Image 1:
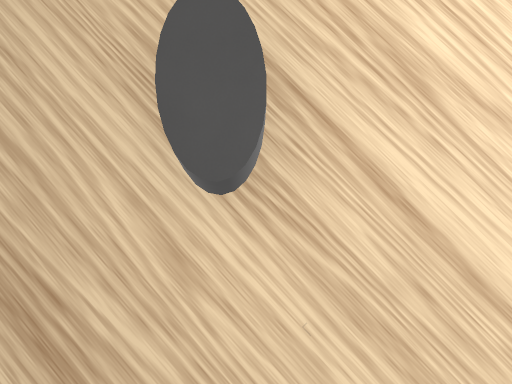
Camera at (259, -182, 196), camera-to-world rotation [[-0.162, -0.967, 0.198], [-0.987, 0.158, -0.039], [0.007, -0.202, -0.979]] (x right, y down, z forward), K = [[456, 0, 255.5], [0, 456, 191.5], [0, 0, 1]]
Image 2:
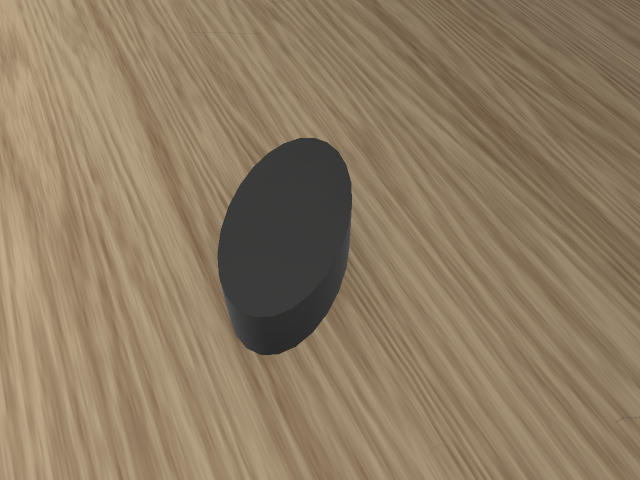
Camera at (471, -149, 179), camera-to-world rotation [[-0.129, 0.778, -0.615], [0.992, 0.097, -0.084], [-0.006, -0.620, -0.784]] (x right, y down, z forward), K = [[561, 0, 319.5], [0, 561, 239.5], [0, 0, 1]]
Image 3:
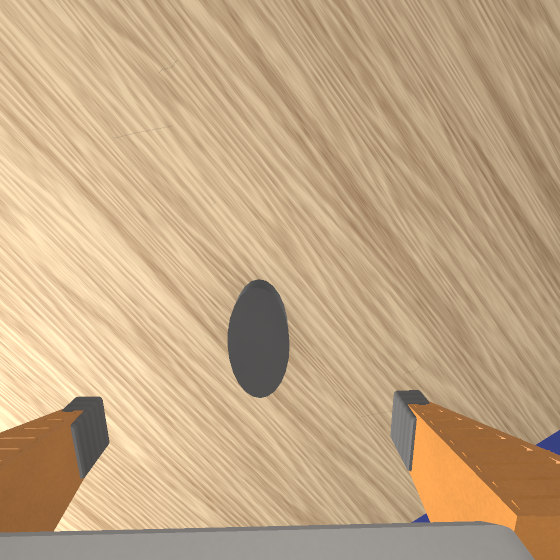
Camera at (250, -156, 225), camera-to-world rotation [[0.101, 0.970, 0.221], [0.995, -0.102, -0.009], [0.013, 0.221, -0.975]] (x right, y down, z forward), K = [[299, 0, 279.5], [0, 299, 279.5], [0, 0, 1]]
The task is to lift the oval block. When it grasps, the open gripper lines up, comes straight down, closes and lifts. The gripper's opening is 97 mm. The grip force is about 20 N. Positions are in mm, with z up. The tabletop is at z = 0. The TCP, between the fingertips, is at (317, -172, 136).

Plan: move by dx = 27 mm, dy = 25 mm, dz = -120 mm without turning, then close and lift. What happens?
A finger hits the oval block on the way in.

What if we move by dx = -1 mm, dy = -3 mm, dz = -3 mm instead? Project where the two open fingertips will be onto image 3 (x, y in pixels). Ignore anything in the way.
(102, 414) and (380, 409)

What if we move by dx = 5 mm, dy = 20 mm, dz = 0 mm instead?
(169, 428) and (450, 422)

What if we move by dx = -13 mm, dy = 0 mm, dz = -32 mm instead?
(140, 344) and (363, 340)
